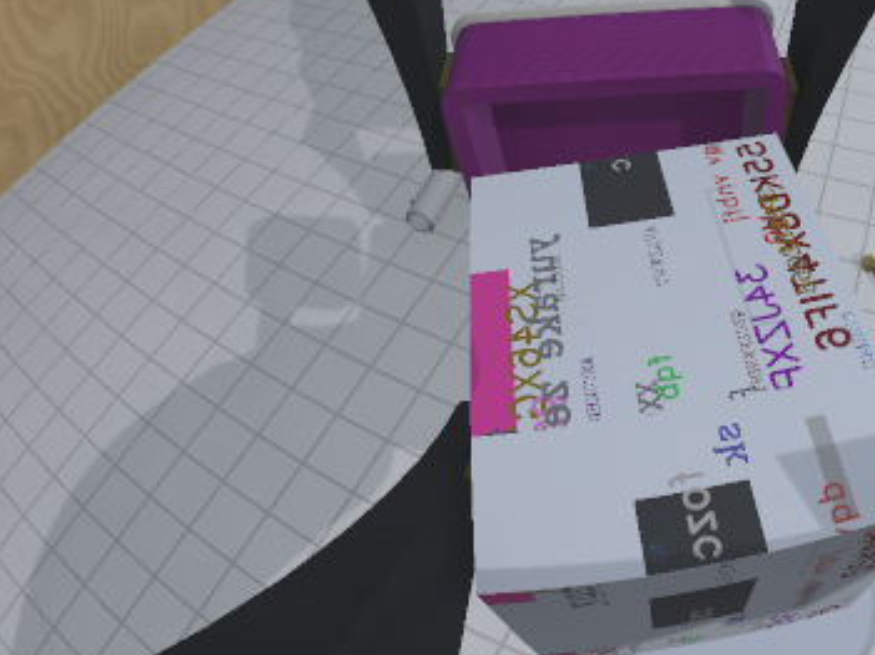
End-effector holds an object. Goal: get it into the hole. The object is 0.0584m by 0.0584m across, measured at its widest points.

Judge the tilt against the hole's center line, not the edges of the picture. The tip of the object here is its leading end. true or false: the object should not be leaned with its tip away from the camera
true

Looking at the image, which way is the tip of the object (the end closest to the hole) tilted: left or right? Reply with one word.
left

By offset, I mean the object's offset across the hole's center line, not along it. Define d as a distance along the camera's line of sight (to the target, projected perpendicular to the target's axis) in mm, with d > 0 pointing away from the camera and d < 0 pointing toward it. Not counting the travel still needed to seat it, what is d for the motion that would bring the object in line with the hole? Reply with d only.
3.7

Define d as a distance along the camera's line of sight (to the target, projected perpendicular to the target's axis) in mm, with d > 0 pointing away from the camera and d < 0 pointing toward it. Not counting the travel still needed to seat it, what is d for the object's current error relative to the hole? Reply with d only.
-3.7

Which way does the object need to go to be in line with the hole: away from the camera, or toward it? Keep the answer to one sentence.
It needs to go away from the camera.

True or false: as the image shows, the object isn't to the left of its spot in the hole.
True

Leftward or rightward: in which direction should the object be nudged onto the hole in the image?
Leftward
